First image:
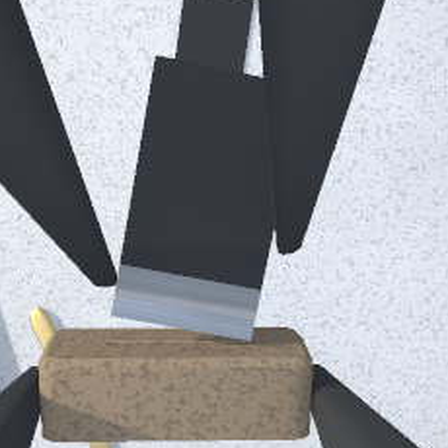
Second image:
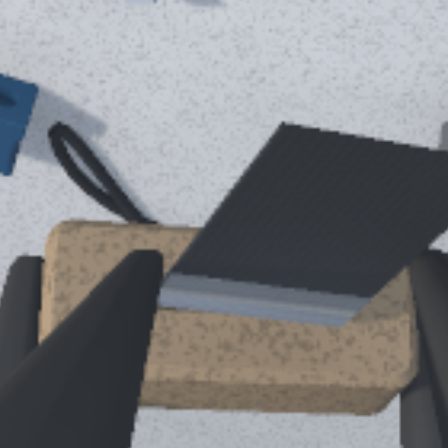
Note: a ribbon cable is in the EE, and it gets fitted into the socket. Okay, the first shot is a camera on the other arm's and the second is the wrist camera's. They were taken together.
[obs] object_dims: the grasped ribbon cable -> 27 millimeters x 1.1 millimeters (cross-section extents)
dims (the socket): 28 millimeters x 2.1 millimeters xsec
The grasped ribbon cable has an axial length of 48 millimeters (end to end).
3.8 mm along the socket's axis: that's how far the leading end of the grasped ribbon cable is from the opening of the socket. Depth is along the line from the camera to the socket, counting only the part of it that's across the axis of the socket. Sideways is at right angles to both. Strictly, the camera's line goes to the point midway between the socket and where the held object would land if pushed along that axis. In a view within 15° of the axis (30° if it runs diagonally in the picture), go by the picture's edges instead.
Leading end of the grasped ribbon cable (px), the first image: [181, 327]
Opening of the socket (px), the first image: [180, 343]
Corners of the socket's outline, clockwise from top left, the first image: [108, 341], [252, 341], [253, 344], [108, 345]
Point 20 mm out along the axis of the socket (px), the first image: [180, 241]
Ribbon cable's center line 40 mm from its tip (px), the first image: [222, 114]
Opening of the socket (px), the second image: [242, 305]
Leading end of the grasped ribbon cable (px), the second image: [247, 312]
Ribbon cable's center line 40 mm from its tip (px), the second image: [371, 178]
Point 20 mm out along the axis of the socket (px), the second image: [267, 251]
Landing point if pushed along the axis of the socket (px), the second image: [242, 321]
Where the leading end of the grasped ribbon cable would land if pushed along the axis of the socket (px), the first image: [181, 346]
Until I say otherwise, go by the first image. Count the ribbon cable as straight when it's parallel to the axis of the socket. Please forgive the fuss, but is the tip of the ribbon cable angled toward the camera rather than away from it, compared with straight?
Yes
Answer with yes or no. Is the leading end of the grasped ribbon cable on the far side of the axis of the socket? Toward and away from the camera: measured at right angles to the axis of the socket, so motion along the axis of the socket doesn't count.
No
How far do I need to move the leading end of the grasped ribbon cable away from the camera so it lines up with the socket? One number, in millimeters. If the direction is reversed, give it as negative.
2.4
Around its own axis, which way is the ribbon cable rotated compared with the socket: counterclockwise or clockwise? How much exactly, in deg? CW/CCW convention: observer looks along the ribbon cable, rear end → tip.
0 degrees
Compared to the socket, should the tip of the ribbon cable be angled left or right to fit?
Right.
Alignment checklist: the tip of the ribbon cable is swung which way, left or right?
left
